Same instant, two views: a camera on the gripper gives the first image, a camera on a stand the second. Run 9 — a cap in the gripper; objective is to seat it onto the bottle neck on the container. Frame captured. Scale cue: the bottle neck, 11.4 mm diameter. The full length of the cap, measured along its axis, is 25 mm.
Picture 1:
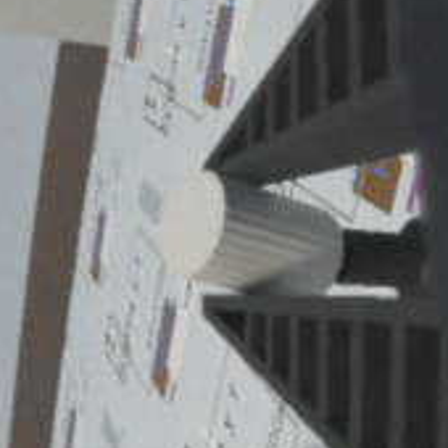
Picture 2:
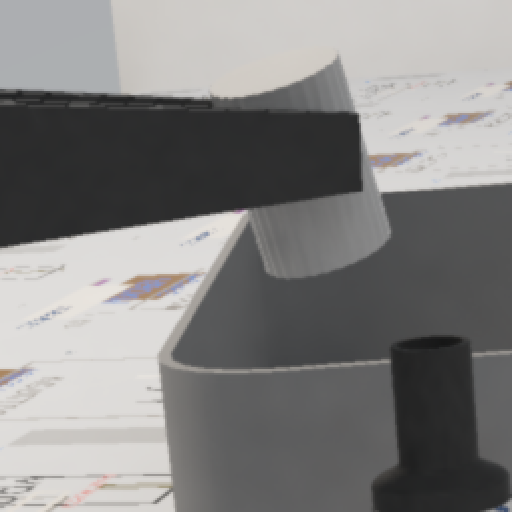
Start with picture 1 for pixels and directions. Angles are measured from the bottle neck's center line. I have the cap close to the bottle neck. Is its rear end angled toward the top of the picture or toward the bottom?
Top
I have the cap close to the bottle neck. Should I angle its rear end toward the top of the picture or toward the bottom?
Bottom
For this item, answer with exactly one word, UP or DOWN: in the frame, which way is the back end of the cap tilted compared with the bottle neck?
UP
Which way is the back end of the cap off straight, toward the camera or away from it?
Toward the camera, by 12°.
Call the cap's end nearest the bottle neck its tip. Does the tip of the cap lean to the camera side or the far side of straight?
It leans to the far side, by 12°.
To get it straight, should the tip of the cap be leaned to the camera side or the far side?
Lean it 12° to the camera side.
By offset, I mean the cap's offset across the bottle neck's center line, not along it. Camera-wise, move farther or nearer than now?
Farther
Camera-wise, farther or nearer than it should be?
Nearer
